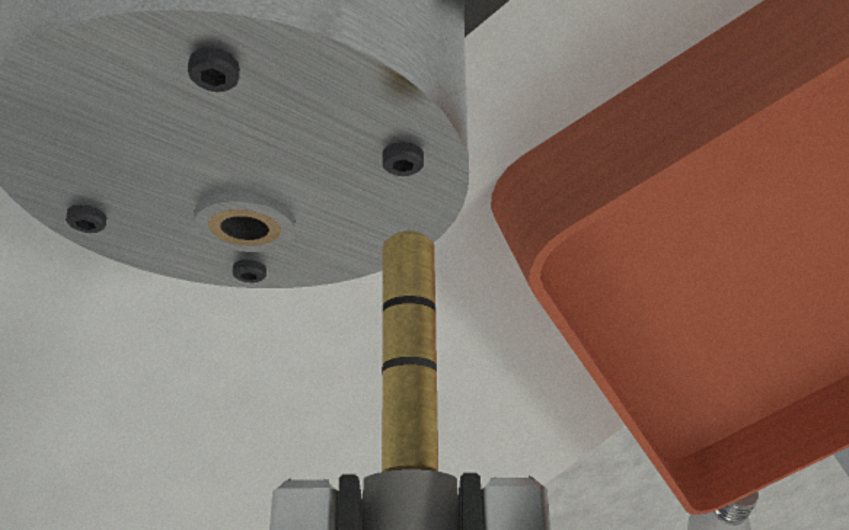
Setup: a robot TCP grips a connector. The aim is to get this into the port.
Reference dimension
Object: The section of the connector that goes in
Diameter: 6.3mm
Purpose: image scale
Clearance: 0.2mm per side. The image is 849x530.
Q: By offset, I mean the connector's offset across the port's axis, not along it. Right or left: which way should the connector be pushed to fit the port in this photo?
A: It should be pushed to the left.
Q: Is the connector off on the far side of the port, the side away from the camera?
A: No
